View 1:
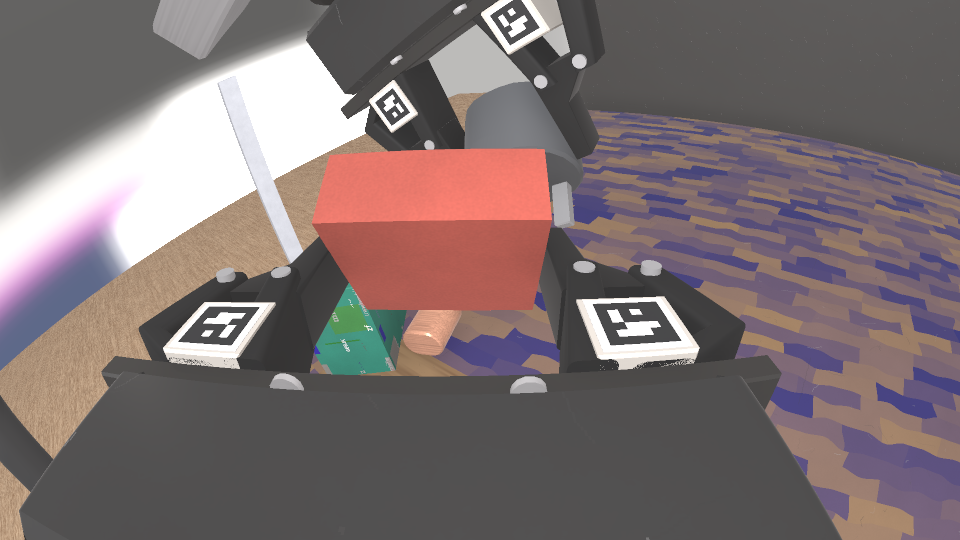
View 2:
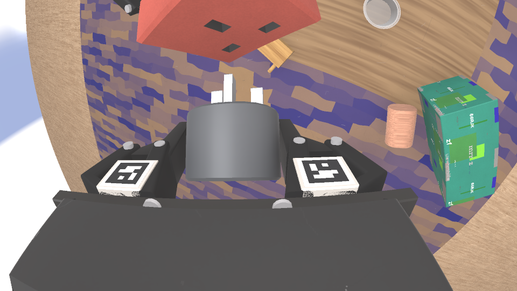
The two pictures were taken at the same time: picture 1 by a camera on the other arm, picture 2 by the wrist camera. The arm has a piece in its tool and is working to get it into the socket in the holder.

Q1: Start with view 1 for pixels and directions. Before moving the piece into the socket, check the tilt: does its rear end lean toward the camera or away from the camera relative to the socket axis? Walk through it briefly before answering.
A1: Tip at [525, 224]
30 mm back along its center line: [522, 154]
If it were straight, that would be at [521, 161]
The difference has a component of 7.8 px toward the camera
At about 1.7 px/mm, that's 7.8 / 1.7 = 4.6 mm
Its rear end leans asin(4.6 / 30) = 9° that way, so its tip points away from the camera
Answer: toward
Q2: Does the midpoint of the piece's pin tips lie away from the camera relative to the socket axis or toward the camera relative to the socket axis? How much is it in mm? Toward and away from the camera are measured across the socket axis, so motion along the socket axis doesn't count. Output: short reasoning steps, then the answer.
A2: View 1: tip at [525, 224], socket at [449, 212]
View 2: tip at [233, 83], socket at [232, 31]
Let g be the gap along the axis, d the offset away from view 1's camera, and s the offset to the right in view 1
s ≈ 24.8 mm
In view 1 it looks -2.5 mm out along the axis: 0.82 g - 0.57 d + 0.07 s = -2.5
In view 2 it looks 26.3 mm out along the axis: 0.86 g + 0.37 d + 0.36 s = 26.3
Solving: g = 10.5 mm, d = 22.5 mm
Answer: away, 22.5 mm
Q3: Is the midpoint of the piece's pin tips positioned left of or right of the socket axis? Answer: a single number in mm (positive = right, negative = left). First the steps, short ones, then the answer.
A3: Tip at [525, 224], socket at [449, 212]
Gap along the axis ≈ 10.6 mm
Pushed straight in, it lands at [526, 249]
Its miss has a component of 77.2 px right
Scale that way ≈ 3.11 px/mm
Offset = 77.2 / 3.11 = 24.8 mm
Answer: 24.8
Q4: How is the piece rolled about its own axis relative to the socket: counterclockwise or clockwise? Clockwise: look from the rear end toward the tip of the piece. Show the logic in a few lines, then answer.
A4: Across its tip, its midline runs from [492, 233] to [560, 214]
Matched to the socket, that would run from [485, 224] to [564, 224]
So it's rolled about 35° clockwise
Answer: clockwise
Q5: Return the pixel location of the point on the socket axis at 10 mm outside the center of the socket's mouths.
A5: [450, 186]
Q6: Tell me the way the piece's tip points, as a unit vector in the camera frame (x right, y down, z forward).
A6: [-0.01, 0.95, -0.32]
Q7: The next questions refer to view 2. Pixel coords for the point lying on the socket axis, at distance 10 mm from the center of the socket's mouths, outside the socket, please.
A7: [234, 53]
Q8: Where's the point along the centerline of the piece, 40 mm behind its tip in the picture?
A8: [233, 161]
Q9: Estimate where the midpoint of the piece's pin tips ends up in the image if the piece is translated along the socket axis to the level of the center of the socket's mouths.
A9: [231, 64]
